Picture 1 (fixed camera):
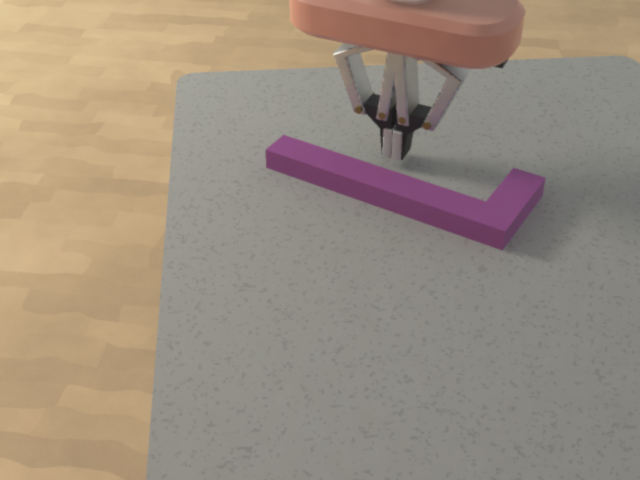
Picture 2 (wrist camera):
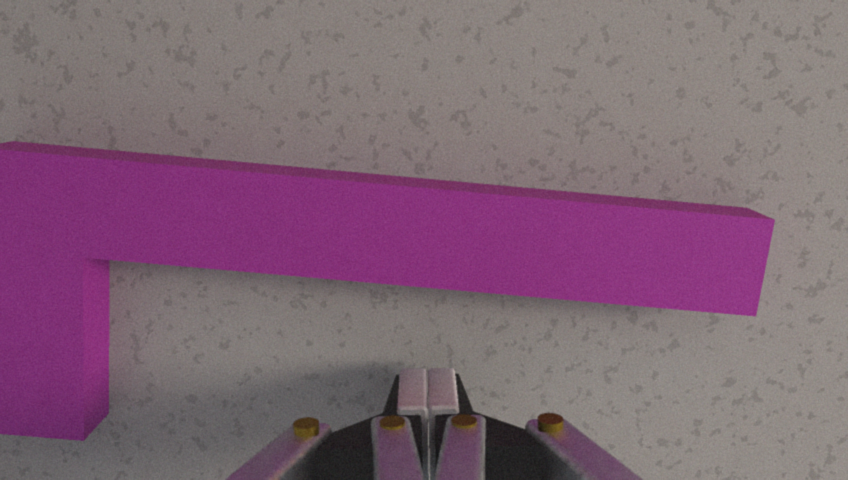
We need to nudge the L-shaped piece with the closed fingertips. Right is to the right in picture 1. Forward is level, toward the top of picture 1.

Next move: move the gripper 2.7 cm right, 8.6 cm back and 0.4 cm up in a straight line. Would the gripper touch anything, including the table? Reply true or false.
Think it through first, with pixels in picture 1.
Path of the gripper's tip: (396, 152) to (456, 234)
Height above the table: 0.6 cm to 1.0 cm
After 3.0 cm, a finger hits the L-shaped piece at (401, 173).
Answer: true
